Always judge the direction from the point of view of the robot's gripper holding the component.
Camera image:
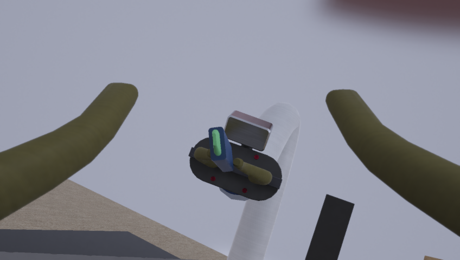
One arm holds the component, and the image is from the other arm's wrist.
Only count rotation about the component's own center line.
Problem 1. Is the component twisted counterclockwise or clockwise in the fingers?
clockwise

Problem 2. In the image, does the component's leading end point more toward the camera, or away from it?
toward
